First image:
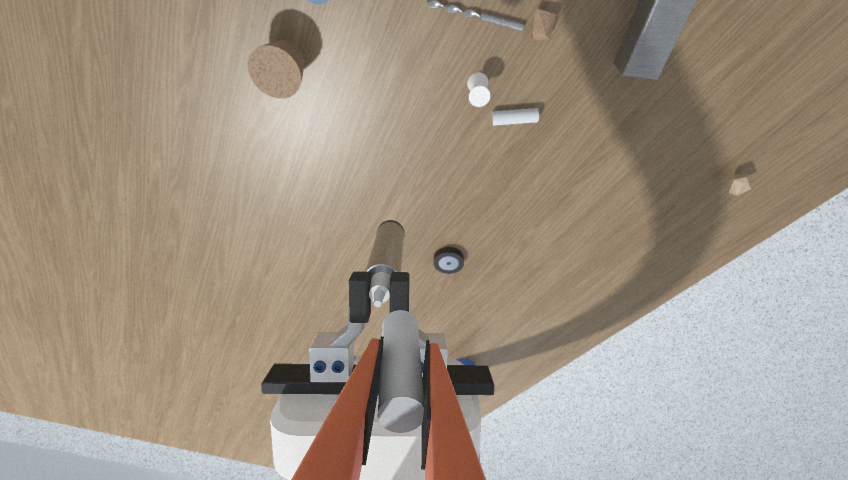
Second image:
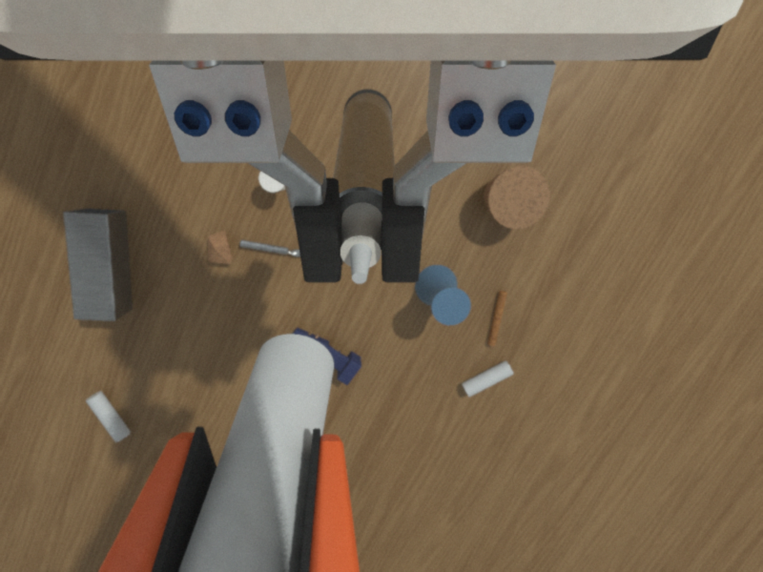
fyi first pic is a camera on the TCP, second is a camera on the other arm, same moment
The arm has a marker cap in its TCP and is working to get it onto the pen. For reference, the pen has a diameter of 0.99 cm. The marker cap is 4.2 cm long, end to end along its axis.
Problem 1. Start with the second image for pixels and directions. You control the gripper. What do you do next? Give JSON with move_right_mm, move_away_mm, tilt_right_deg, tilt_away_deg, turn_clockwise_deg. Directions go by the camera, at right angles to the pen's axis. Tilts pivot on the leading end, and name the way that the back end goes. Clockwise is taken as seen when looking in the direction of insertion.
{"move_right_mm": 9.7, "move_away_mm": -3.7, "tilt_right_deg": 3, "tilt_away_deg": 4, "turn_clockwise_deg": 0}
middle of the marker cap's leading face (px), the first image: x=400, y=324
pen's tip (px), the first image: x=377, y=303
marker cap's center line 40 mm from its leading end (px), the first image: x=401, y=408
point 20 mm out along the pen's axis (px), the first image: x=372, y=329
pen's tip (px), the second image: x=359, y=278
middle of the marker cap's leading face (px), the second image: x=296, y=361
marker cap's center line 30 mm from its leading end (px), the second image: x=248, y=544
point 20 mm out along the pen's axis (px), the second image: x=355, y=351
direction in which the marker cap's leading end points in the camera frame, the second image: [0.04, -0.57, 0.82]
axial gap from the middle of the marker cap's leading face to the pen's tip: 20.2 mm
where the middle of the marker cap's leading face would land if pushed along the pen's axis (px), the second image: x=310, y=286
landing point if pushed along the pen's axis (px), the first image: x=402, y=299
